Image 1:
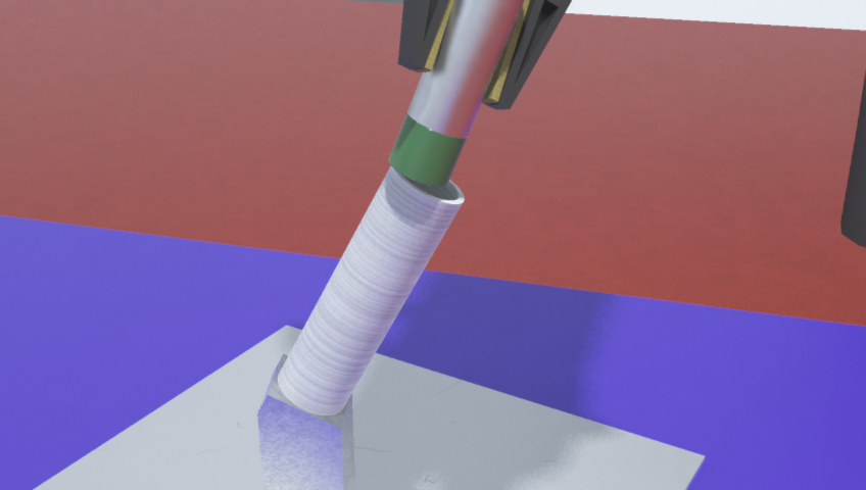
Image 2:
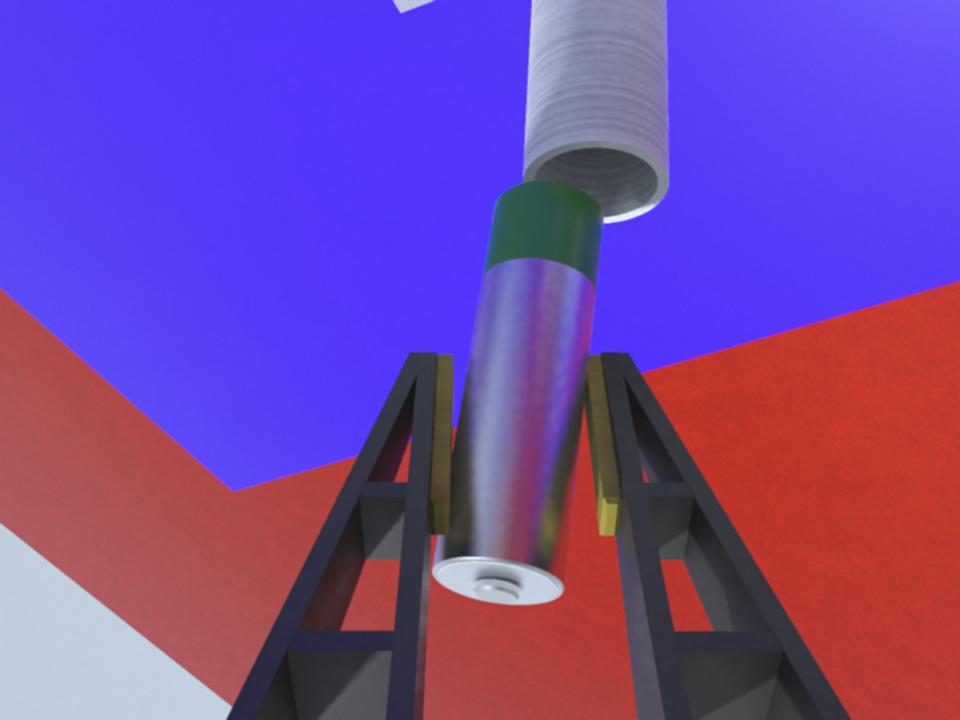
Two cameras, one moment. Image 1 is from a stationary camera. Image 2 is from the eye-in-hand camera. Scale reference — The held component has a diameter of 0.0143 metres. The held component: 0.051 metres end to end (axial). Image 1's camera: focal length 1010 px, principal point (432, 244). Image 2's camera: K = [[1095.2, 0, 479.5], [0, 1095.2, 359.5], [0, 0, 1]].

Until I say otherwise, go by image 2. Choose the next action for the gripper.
Tilt the held component's back end 4 deg right and 5 deg away from the camera, pivoting on its tip. Move the held component 5.8 mm right and 3.2 mm towards the camera. Then push it straight in.
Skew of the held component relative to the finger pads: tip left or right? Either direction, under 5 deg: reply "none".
right
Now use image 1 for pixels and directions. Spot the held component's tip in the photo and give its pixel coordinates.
(417, 172)
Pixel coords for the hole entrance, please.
(428, 180)
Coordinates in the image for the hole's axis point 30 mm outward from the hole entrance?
(492, 67)
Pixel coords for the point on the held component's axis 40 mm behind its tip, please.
(486, 3)
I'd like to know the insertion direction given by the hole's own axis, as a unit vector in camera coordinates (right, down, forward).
[-0.46, 0.80, 0.38]
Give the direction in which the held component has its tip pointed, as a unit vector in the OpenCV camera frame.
[-0.36, 0.86, 0.35]
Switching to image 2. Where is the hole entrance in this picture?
(595, 184)
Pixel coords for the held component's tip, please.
(549, 214)
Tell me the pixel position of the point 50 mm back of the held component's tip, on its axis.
(497, 584)
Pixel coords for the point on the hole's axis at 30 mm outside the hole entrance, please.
(591, 401)
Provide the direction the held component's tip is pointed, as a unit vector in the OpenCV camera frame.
[0.14, -0.86, 0.49]
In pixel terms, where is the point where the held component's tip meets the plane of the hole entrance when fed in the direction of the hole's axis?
(549, 197)
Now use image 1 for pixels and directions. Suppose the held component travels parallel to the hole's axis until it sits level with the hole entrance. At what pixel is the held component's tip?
(412, 181)
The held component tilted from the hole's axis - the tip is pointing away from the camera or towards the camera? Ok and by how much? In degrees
towards, 2 deg
